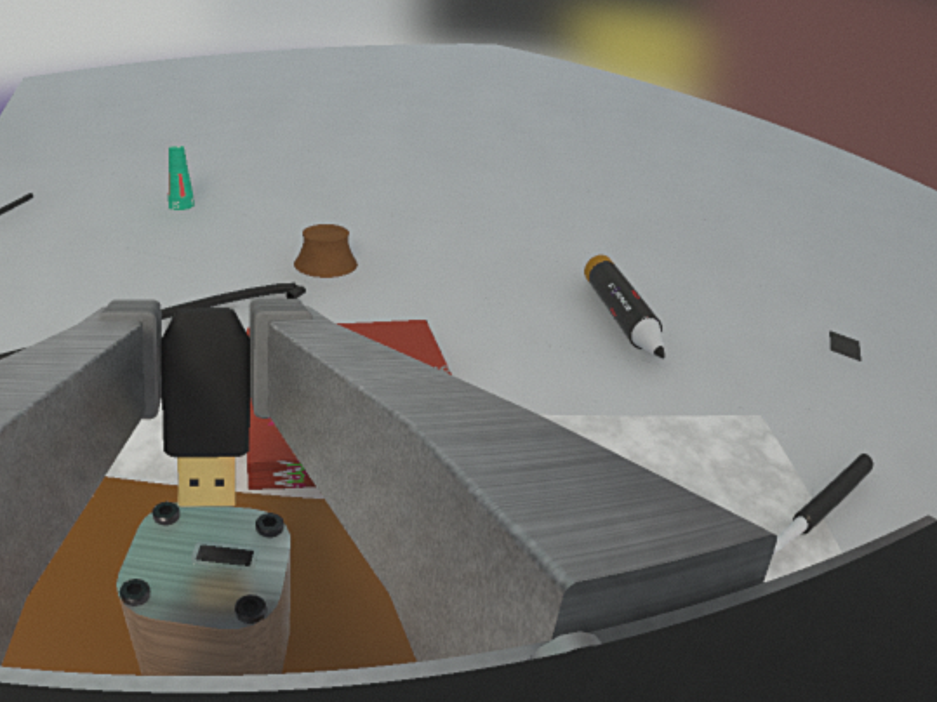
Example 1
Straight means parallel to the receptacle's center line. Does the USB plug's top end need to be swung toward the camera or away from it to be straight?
The top end needs to be swung toward the camera.
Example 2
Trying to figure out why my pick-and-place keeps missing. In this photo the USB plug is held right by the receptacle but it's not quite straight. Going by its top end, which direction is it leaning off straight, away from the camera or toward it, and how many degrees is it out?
Away from the camera, 17.8°
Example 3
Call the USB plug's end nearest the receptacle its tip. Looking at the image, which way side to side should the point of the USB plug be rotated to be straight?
Right
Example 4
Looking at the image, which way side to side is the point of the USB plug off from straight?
Left
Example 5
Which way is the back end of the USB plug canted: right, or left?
It's canted right.
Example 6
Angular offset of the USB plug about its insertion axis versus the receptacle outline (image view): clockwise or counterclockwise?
counterclockwise
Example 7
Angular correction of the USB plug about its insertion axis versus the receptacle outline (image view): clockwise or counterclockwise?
clockwise
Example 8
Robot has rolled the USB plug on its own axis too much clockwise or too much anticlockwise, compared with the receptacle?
anticlockwise
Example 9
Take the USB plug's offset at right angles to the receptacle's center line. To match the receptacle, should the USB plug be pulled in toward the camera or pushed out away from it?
Pulled in
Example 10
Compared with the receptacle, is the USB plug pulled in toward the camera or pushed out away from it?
Pushed out
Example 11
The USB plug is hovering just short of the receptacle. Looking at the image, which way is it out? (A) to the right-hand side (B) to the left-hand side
B
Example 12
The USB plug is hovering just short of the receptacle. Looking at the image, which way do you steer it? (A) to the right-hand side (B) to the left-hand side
A
